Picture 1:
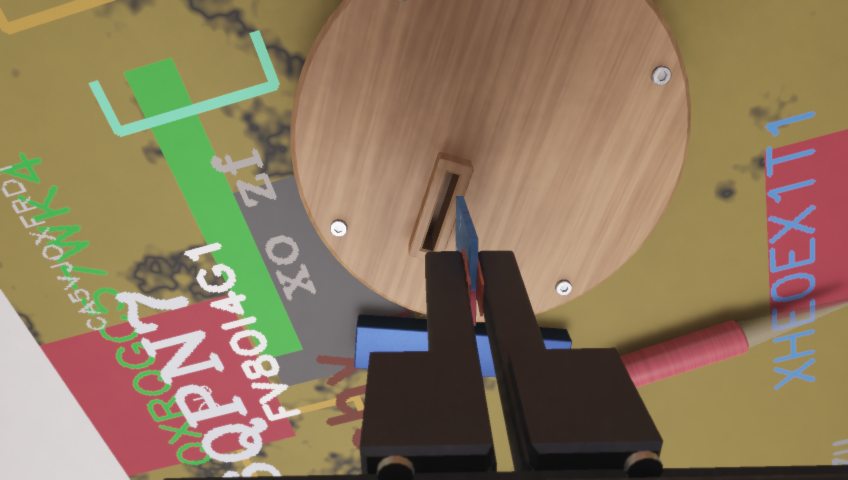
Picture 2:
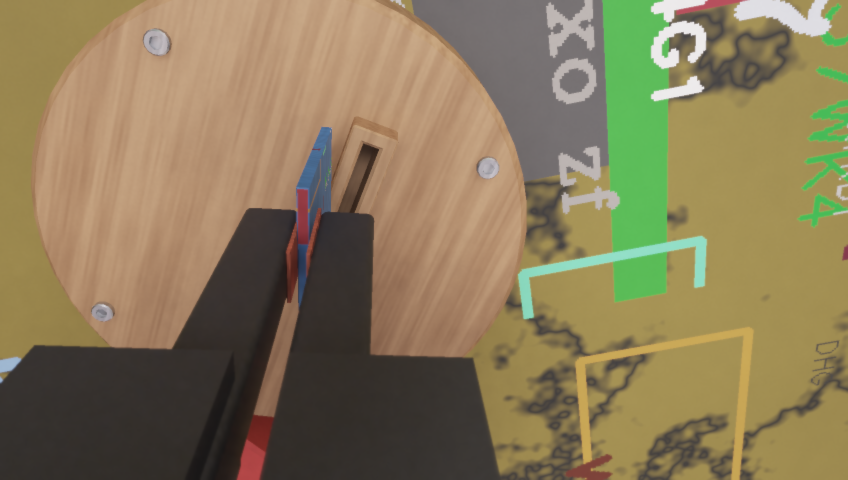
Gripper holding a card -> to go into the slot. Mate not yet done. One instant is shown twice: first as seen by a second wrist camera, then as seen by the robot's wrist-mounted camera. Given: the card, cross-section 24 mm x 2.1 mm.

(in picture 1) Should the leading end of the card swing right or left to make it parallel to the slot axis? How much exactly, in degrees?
2° right

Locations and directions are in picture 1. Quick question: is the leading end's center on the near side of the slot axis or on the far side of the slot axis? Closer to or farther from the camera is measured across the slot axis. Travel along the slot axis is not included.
far side

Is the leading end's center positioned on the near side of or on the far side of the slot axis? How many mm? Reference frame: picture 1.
6.1 mm to the far side

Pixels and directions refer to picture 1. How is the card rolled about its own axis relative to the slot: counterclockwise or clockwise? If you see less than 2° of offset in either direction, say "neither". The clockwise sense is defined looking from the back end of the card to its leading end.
counterclockwise
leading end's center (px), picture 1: (459, 234)
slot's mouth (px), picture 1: (440, 213)
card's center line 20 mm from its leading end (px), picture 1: (467, 263)
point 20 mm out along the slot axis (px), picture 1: (444, 241)
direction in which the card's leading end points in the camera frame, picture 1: [-0.05, -0.40, 0.92]
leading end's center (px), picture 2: (326, 180)
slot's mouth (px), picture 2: (351, 197)
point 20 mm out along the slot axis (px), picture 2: (346, 237)
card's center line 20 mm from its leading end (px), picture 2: (313, 221)
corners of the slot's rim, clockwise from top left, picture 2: (363, 144), (379, 150), (341, 247), (326, 242)
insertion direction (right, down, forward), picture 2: [-0.05, -0.46, 0.89]
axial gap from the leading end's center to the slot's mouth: 3.4 mm
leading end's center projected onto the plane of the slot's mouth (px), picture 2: (327, 174)
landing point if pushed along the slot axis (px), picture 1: (458, 229)

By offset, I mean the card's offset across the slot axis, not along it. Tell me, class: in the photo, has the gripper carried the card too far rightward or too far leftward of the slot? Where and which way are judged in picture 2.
It has carried it too far leftward.
